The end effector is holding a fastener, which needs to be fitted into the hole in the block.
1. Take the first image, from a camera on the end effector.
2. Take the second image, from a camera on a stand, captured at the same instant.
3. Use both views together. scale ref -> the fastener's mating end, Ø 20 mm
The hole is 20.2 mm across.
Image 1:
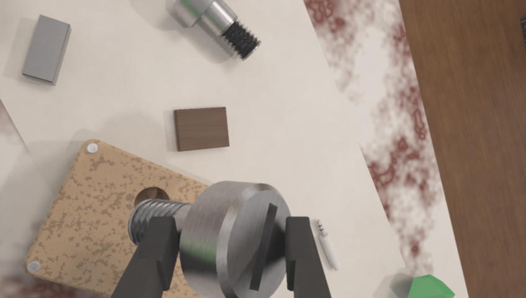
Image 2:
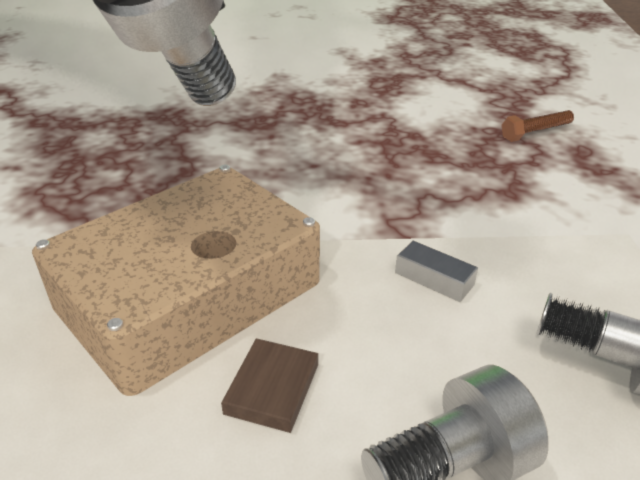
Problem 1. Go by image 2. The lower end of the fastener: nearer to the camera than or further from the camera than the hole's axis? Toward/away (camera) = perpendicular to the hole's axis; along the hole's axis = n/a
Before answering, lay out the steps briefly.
Tip at [212, 86], hole at [213, 244]
Gap along the axis ≈ 70.6 mm
Pushed straight in, it lands at [229, 233]
Its miss has a component of 8.8 px further from the camera
Scale that way ≈ 1.32 px/mm
Offset = 8.8 / 1.32 = 6.7 mm
So: Further
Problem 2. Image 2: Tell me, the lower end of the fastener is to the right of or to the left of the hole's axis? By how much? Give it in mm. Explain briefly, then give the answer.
Tip at [212, 86], hole at [213, 244]
Gap along the axis ≈ 70.6 mm
Pushed straight in, it lands at [229, 233]
Its miss has a component of 16.7 px to the right
Scale that way ≈ 2.24 px/mm
Offset = 16.7 / 2.24 = 7.5 mm
So: 7.5 mm right
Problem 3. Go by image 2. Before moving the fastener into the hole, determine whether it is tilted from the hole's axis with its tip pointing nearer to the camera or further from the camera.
Further
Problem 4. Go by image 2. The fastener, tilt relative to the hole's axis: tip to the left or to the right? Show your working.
Tip at [212, 86]
30 mm back along its center line: [181, 29]
If it were straight, that would be at [203, 5]
The difference has a component of 25.6 px to the left
At about 2.93 px/mm, that's 25.6 / 2.93 = 8.7 mm
Its back end leans asin(8.7 / 30) = 17° that way, so its tip points to the right
So: Right
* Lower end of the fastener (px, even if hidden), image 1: [148, 223]
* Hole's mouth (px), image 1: [152, 204]
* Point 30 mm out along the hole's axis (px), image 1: [159, 211]
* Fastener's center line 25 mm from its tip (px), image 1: [191, 231]
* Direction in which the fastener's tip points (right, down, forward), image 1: [-0.81, 0.00, 0.59]
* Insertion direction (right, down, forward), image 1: [-0.40, 0.01, 0.92]
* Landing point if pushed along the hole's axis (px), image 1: [134, 200]
